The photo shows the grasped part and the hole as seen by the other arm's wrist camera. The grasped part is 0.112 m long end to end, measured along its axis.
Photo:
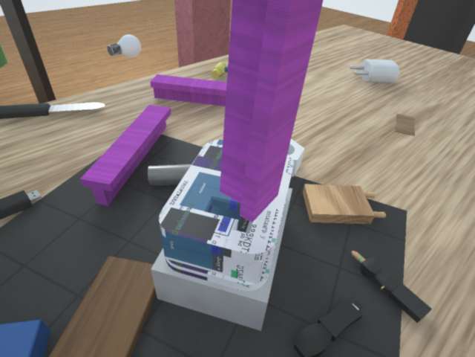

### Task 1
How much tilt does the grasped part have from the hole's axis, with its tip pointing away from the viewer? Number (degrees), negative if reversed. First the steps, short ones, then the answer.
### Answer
Tip at (244, 197)
50 mm back along its center line: (260, 85)
If it were straight, that would be at (255, 85)
The difference has a component of 1.0 px away from the viewer
At about 1.24 px/mm, that's 1.0 / 1.24 = 0.8 mm
Its rear end leans asin(0.8 / 50) = 1° that way, so its tip points toward the viewer
=> -1
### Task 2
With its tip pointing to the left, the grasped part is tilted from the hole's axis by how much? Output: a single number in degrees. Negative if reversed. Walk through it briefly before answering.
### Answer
Tip at (244, 197)
50 mm back along its center line: (260, 85)
If it were straight, that would be at (255, 85)
The difference has a component of 4.9 px to the right
At about 3.04 px/mm, that's 4.9 / 3.04 = 1.6 mm
Its rear end leans asin(1.6 / 50) = 2° that way, so its tip points to the left
=> 2
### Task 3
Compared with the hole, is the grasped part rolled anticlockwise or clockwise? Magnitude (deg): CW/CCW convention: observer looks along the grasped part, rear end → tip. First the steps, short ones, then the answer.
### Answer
Across its tip, its midline runs from (225, 186) to (265, 208)
Matched to the hole, that would run from (221, 191) to (268, 203)
So it's rolled about 19° clockwise
=> Clockwise, 19°
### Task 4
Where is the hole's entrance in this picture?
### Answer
(232, 209)
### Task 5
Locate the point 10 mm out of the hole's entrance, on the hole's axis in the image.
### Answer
(233, 193)
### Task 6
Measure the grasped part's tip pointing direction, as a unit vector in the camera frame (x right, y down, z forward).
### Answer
[-0.08, 0.76, 0.64]
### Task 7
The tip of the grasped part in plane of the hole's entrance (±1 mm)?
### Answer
No
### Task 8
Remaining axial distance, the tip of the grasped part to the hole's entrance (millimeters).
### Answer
9.5 mm
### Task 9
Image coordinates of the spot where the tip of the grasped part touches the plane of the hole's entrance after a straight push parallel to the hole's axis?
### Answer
(243, 212)
